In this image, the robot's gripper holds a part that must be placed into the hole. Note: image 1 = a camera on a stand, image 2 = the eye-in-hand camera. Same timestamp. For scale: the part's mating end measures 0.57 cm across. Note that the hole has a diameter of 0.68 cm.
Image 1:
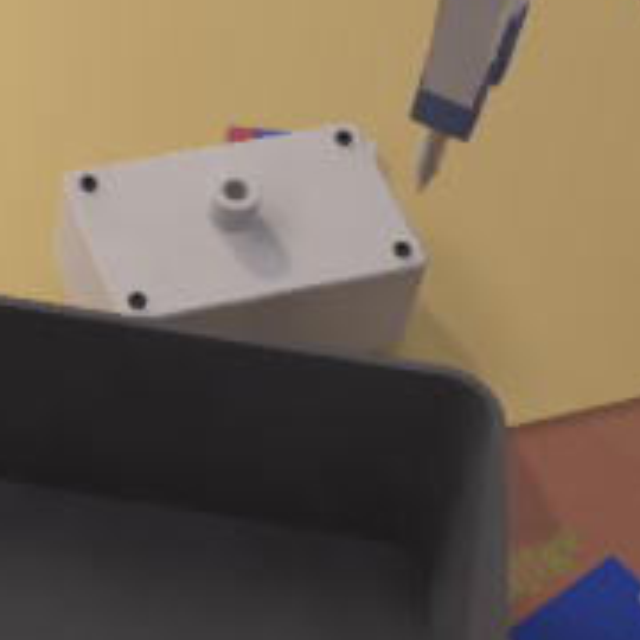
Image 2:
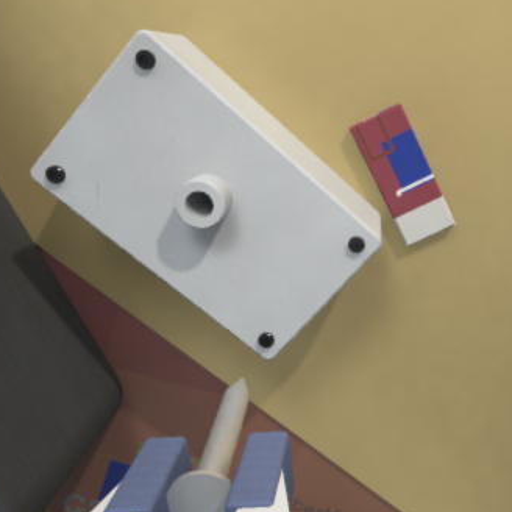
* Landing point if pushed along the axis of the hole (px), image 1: (405, 234)
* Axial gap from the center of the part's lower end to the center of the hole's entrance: 14.7 mm
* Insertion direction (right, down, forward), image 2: [-0.05, -0.32, 0.95]
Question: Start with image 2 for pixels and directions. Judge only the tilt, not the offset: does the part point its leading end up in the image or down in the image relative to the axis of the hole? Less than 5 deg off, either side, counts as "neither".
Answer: neither
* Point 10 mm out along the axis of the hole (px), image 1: (242, 162)
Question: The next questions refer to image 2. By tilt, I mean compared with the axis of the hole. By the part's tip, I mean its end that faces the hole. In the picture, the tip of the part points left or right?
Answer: left
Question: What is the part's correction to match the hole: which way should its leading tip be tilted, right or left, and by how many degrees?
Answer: Right, 3 degrees
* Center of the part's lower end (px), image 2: (242, 379)
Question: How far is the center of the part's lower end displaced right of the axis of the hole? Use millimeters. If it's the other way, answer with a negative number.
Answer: +9.9
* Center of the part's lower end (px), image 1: (418, 193)
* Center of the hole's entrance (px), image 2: (199, 204)
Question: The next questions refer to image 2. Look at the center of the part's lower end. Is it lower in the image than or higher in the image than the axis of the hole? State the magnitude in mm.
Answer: Lower, 40.0 mm
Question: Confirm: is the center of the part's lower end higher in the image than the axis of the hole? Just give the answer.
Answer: No
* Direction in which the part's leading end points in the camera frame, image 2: [-0.10, -0.32, 0.94]
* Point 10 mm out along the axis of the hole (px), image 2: (187, 213)
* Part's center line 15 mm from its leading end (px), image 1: (432, 148)
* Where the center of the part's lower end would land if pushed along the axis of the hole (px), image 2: (253, 353)
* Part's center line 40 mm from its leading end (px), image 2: (209, 481)
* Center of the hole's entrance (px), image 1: (236, 190)
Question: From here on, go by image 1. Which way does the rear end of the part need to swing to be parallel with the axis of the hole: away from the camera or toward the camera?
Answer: Toward
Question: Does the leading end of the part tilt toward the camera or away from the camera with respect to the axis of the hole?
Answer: Toward
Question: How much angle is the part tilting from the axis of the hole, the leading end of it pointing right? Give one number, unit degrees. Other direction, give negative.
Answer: -1
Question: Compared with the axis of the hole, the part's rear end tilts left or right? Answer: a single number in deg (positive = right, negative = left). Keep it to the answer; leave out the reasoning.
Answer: +1
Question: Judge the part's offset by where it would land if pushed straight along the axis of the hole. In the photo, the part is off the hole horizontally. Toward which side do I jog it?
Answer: The left side
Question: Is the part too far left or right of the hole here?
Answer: right
